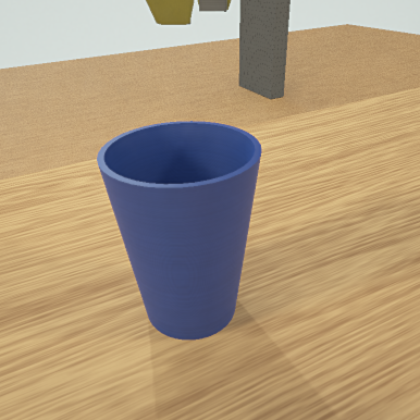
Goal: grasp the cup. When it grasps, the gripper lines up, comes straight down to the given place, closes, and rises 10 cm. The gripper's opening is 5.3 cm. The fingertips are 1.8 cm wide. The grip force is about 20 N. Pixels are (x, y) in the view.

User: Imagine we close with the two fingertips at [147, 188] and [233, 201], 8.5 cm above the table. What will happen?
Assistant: A finger hits the cup on the way in.
